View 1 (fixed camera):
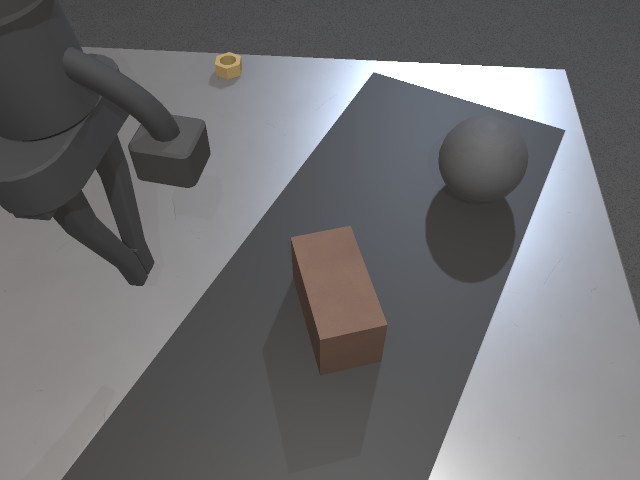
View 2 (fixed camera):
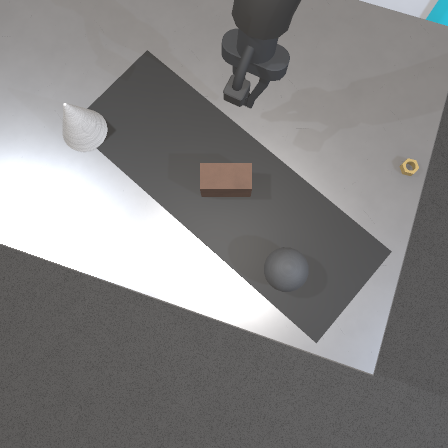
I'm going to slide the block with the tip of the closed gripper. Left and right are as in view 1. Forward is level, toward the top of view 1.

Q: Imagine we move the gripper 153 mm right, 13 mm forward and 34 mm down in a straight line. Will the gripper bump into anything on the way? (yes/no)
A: yes
